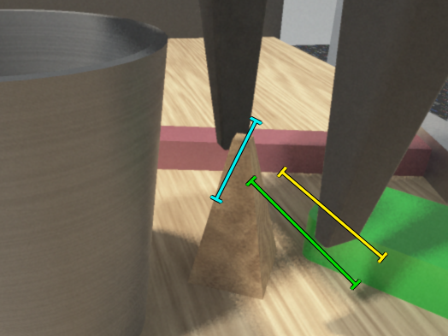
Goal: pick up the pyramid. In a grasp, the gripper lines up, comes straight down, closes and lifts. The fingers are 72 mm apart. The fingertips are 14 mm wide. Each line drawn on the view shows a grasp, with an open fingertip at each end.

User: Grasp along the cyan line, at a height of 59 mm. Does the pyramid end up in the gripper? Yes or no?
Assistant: Yes
